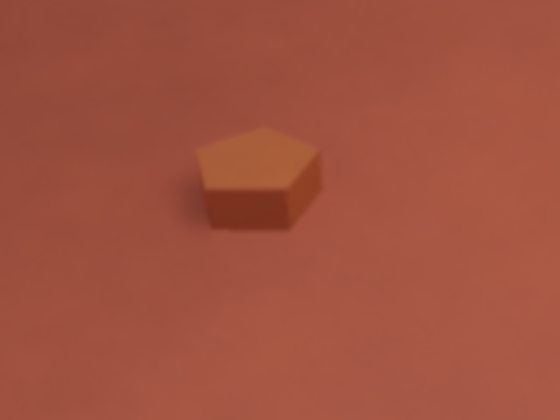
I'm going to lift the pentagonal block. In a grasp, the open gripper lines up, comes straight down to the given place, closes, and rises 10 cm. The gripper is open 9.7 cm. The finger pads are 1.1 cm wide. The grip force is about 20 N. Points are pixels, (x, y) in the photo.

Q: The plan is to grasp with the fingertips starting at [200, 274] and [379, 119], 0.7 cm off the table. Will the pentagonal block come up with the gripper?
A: Yes.
